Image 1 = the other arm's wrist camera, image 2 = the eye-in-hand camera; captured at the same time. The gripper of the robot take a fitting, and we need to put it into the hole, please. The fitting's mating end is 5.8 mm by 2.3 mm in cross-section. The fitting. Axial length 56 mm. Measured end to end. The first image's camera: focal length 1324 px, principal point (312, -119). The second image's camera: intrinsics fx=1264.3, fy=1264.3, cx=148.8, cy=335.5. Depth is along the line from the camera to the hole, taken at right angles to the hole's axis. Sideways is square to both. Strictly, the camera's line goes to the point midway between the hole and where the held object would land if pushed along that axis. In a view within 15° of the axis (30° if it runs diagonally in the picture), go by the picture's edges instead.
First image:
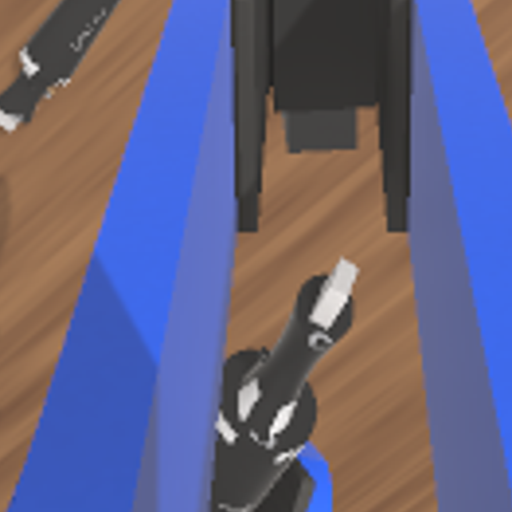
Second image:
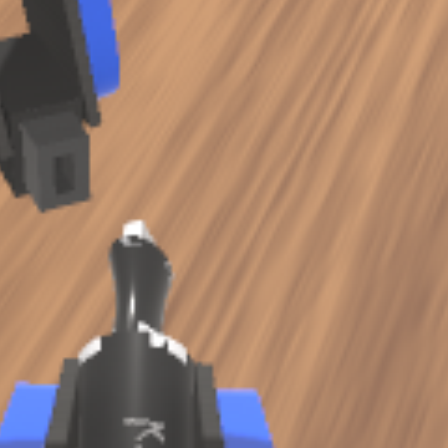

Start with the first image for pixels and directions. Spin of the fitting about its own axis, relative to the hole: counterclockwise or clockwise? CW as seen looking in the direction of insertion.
Counterclockwise
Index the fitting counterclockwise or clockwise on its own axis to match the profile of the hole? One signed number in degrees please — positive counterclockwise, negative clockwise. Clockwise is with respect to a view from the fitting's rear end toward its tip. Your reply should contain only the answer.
-22
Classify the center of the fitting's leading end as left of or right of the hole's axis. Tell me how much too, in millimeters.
3.4 mm right
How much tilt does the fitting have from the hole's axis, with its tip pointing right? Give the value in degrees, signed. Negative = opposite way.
25
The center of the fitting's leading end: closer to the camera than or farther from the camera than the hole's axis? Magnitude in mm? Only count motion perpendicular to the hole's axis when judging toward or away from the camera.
2.5 mm closer
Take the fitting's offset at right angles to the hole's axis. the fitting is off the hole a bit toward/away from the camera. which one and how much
toward, 2.5 mm
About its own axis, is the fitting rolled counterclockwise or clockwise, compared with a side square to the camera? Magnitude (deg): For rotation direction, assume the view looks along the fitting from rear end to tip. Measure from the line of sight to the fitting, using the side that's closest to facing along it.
Can't tell exactly from this view: probably between 11° clockwise and 18° counterclockwise. A closer look or another angle would help.
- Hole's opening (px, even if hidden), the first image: (316, 121)
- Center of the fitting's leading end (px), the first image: (344, 277)
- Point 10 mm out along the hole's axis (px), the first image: (315, 197)
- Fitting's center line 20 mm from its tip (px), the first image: (269, 394)
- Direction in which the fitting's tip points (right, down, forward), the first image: [0.43, -0.80, -0.41]
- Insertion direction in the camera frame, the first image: [0.01, -0.91, -0.42]
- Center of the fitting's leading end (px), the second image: (142, 237)
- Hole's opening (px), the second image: (64, 174)
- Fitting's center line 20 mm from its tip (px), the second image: (137, 365)
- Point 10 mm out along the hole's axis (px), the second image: (92, 219)
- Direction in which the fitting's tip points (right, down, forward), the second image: [0.02, -0.76, 0.65]
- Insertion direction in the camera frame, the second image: [-0.40, -0.65, 0.65]
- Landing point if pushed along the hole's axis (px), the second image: (84, 150)
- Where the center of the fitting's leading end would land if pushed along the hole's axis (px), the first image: (348, 136)
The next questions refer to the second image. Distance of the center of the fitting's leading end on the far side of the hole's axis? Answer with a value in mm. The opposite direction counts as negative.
-1.5
